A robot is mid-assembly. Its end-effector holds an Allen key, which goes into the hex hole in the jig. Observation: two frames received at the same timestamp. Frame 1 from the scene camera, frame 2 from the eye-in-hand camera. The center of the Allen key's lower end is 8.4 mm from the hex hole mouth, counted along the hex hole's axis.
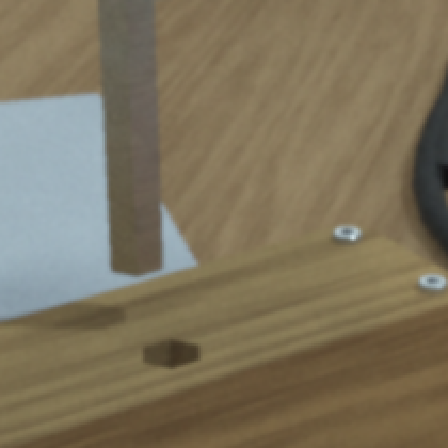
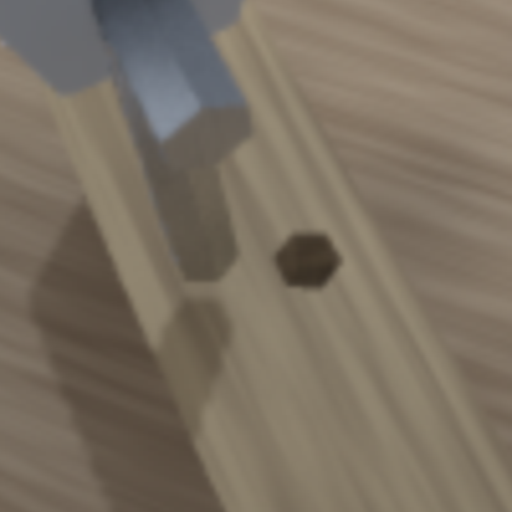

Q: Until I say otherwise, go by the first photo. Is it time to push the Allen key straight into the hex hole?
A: Not yet. Move the Allen key 4.3 mm to the right and 11.5 mm toward the viewer. Then slide it straight in.
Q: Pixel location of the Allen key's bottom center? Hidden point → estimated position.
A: (136, 266)
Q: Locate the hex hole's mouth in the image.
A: (171, 353)
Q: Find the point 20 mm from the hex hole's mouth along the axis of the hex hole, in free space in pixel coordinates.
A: (166, 223)
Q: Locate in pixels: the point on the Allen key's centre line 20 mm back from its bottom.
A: (131, 135)
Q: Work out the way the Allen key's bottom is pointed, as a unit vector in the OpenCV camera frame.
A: [-0.03, 0.91, 0.41]
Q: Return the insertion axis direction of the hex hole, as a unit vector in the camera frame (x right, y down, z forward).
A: [-0.03, 0.91, 0.41]
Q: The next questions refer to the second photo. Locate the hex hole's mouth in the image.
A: (307, 260)
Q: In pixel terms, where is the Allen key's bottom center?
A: (205, 255)
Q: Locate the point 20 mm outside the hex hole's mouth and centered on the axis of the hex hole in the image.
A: (295, 181)
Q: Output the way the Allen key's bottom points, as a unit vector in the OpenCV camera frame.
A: [0.00, 0.59, 0.81]
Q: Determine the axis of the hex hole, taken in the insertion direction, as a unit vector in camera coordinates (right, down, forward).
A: [0.00, 0.59, 0.81]
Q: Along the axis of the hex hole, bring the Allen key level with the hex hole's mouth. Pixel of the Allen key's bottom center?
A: (214, 285)
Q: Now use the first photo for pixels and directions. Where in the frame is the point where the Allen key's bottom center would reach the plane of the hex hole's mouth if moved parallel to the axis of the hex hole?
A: (138, 318)
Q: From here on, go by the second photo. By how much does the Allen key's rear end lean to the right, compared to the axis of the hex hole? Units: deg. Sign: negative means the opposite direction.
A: 0
